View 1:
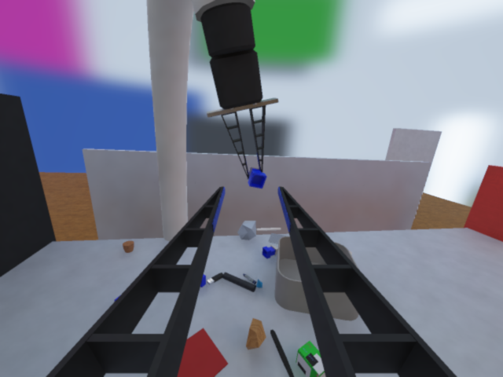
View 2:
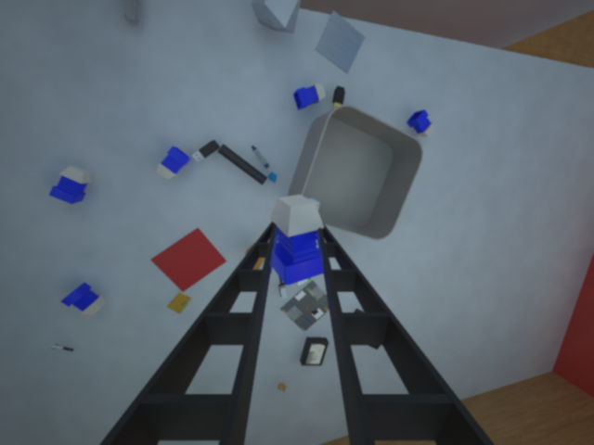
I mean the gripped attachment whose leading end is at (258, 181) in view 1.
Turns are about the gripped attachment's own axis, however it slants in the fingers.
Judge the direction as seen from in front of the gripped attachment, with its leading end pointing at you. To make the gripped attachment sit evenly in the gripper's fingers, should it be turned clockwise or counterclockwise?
counterclockwise
